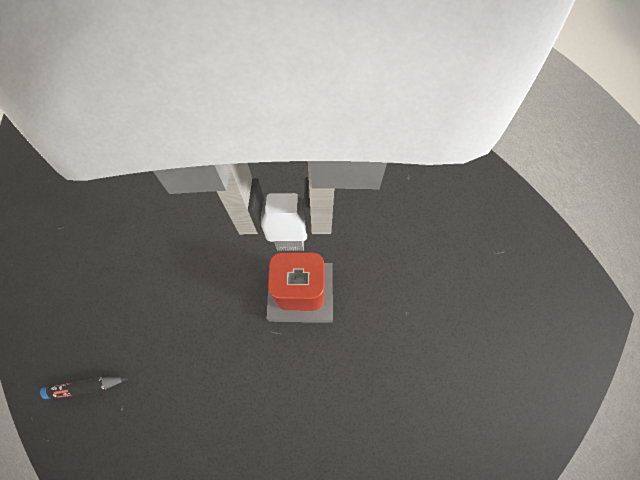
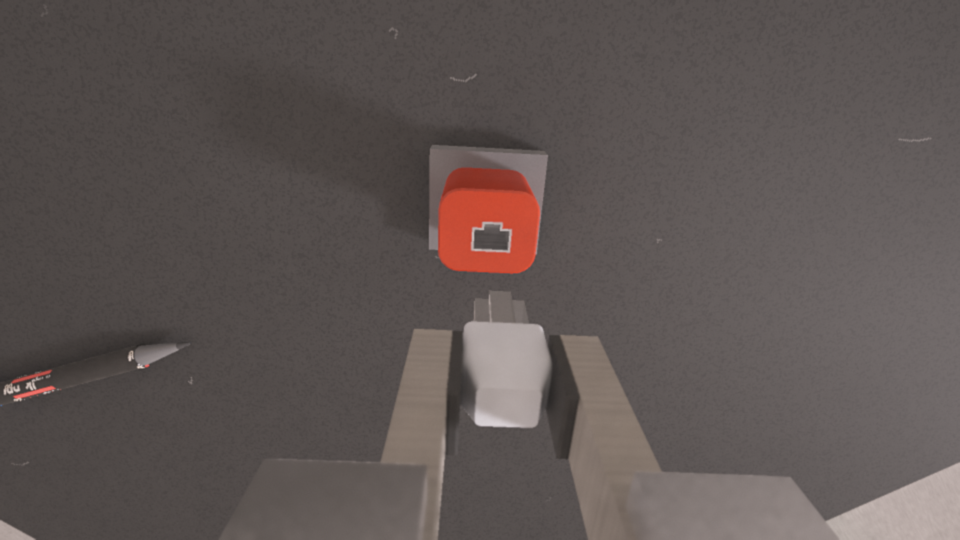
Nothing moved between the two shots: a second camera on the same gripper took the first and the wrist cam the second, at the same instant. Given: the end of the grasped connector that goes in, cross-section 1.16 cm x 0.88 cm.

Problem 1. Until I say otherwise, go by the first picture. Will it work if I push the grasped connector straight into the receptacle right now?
Yes. It's lined up and straight, so slide it straight in.
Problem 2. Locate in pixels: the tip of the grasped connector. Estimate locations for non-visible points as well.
(290, 244)
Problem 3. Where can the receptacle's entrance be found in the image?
(298, 278)
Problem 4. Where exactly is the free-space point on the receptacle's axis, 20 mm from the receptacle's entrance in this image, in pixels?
(295, 267)
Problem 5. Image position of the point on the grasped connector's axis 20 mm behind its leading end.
(285, 222)
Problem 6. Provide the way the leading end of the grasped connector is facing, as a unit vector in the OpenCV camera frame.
[0.00, 0.40, 0.92]
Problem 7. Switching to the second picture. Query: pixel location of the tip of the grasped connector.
(498, 311)
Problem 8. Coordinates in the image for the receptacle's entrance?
(491, 240)
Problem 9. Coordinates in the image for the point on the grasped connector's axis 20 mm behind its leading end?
(503, 360)
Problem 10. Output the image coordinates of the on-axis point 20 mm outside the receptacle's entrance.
(493, 262)
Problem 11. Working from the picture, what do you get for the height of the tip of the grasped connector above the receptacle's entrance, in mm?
50 mm
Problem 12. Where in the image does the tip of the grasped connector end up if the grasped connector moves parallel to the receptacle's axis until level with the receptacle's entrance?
(491, 240)
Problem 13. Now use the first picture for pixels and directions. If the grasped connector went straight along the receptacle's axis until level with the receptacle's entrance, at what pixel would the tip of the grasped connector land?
(298, 278)
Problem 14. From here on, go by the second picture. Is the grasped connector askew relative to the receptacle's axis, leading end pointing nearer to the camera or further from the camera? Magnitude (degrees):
0°
